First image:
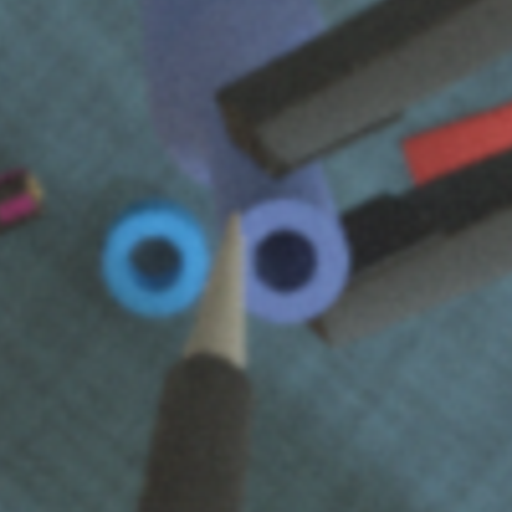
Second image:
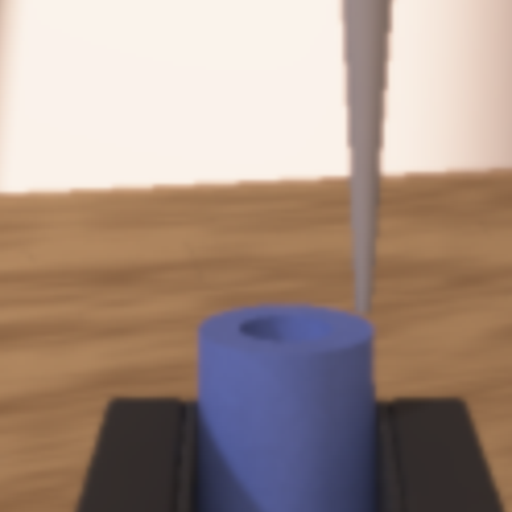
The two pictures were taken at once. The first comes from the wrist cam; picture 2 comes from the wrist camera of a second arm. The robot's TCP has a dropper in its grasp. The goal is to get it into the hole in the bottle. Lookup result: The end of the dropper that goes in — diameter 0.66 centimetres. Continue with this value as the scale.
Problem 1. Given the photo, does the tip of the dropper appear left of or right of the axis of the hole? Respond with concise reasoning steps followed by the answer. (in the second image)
Tip at (363, 312), hole at (286, 328)
Gap along the axis ≈ 0.2 mm
Pushed straight in, it lands at (363, 315)
Its miss has a component of 77.8 px right
Scale that way ≈ 11.75 px/mm
Offset = 77.8 / 11.75 = 6.6 mm
So: right
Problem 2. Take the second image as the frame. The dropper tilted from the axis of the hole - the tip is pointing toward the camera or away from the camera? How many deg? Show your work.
If it were straight, the dropper would be seen about 76° from end-on
It's seen about 85° from end-on
Its rear end leans 85 - 76 = 9° away from the camera, so its tip points toward the camera
So: toward, 9 degrees
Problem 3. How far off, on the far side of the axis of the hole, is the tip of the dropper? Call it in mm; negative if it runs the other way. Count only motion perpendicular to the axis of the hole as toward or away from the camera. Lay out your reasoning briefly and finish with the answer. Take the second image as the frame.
The second image: tip at (363, 312), hole at (286, 328)
The first image: tip at (236, 218), hole at (285, 261)
Let g be the gap along the axis, d the offset away from the second image's camera, and s the offset to the right in the second image
s ≈ 6.6 mm
In the second image it looks 1.2 mm out along the axis: 0.97 g + 0.24 d - 0.01 s = 1.2
In the first image it looks -4.5 mm across the axis (right is positive): -1.0 d - 0.05 s = -4.5
Solving: g = 0.3 mm, d = 4.2 mm
So: 4.2
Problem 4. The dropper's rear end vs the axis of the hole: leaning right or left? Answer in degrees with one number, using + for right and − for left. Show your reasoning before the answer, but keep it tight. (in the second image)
Tip at (363, 312)
20 mm back along its center line: (366, 66)
If it were straight, that would be at (358, 67)
The difference has a component of 8.1 px right
At about 10.91 px/mm, that's 8.1 / 10.91 = 0.7 mm
Its rear end leans asin(0.7 / 20) = 2° that way, so its tip points left
So: 2
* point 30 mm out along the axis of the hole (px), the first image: (318, 401)
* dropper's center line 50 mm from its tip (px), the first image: (196, 470)
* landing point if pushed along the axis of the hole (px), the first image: (235, 217)
